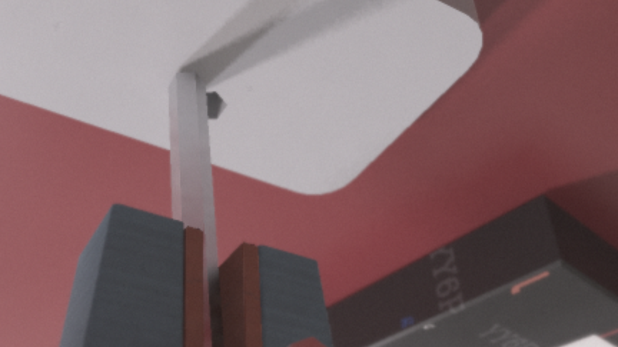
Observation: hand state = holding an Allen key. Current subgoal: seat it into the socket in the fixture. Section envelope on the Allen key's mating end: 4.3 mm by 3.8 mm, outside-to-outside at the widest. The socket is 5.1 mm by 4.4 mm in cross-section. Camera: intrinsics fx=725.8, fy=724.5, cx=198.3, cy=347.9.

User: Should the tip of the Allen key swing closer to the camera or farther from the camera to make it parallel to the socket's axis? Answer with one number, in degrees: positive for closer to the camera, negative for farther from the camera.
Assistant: +5.0
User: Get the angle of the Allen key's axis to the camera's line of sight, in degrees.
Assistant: 38.5
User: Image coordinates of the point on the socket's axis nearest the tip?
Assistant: (206,108)
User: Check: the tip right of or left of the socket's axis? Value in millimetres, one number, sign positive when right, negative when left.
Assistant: -2.3
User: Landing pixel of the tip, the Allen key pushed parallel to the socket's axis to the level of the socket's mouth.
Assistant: (186,82)
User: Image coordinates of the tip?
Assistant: (186,84)
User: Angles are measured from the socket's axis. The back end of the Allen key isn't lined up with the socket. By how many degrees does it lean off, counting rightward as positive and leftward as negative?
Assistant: +2.0°
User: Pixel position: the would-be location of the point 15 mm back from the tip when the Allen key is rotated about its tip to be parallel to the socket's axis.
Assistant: (186,187)
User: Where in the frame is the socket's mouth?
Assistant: (206,106)
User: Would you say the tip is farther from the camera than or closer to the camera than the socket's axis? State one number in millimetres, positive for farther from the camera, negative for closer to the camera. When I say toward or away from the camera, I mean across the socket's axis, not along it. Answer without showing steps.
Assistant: -3.7
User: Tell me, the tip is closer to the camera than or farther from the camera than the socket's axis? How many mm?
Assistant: 3.7 mm closer
